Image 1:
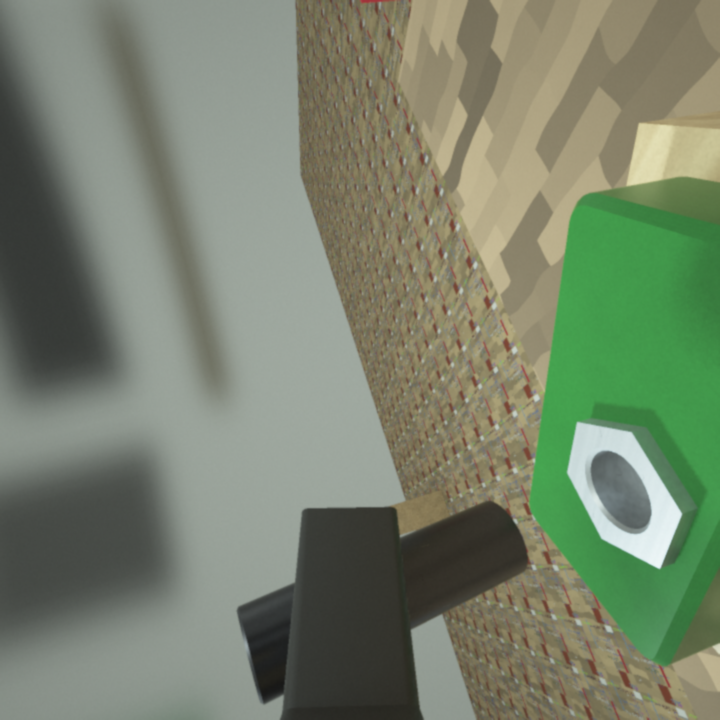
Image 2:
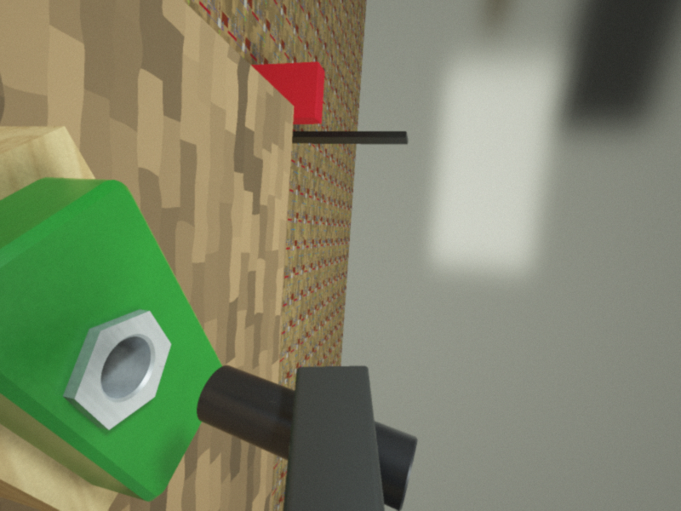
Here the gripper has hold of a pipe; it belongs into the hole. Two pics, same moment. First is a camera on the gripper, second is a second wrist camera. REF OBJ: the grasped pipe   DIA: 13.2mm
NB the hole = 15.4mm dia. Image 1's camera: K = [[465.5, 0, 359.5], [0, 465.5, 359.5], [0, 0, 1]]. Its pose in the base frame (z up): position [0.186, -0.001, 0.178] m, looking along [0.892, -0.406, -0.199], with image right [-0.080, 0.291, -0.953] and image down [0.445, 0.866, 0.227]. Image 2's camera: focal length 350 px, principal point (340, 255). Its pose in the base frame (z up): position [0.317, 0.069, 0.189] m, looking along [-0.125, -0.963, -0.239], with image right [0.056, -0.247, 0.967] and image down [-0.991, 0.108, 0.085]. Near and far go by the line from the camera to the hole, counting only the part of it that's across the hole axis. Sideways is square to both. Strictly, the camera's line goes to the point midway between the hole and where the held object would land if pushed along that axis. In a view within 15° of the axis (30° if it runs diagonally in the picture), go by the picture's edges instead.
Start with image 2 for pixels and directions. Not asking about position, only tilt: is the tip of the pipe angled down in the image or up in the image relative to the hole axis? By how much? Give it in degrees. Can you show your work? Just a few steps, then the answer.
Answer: Tip at (216, 393)
30 mm back along its center line: (334, 441)
If it were straight, that would be at (340, 417)
The difference has a component of 24.5 px down in the image
At about 5.24 px/mm, that's 24.5 / 5.24 = 4.7 mm
Its back end leans asin(4.7 / 30) = 9° that way, so its tip points up in the image
Final answer: 9° up
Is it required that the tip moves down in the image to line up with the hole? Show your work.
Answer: Tip at (216, 393), hole at (130, 367)
Gap along the axis ≈ 26.0 mm
Pushed straight in, it lands at (126, 374)
Its miss has a component of 8.2 px down in the image
Scale that way ≈ 4.37 px/mm
Offset = 8.2 / 4.37 = 1.9 mm
Final answer: no
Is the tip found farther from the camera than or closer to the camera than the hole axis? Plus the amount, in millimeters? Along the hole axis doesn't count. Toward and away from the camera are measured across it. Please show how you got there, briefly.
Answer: Image 2: tip at (216, 393), hole at (130, 367)
Image 1: tip at (501, 536), hole at (615, 490)
Let g be the gap along the axis, d the offset away from image 2's camera, and s the offset downward in image 2
s ≈ 1.9 mm
In image 2 it looks 19.4 mm out along the axis: 0.76 g + 0.66 d - 0.01 s = 19.4
In image 1 it looks 20.8 mm out along the axis: 0.83 g - 0.3 d - 0.48 s = 20.8
Solving: g = 26.0 mm, d = -0.5 mm
Final answer: 0.5 mm closer
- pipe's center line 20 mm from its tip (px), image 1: (404, 581)
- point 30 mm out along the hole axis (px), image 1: (476, 536)
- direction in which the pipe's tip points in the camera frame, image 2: [-0.93, -0.22, 0.30]
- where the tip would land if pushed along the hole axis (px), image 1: (623, 495)
